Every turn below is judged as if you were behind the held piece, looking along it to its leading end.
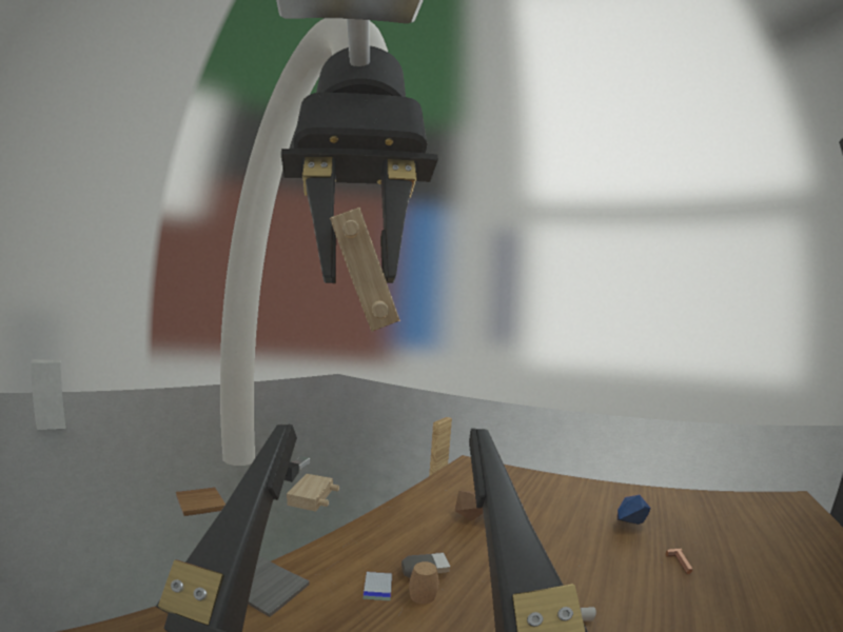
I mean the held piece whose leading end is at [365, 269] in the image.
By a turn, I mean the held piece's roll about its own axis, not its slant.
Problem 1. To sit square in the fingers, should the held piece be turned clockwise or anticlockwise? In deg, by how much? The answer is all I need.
Anticlockwise, 21°
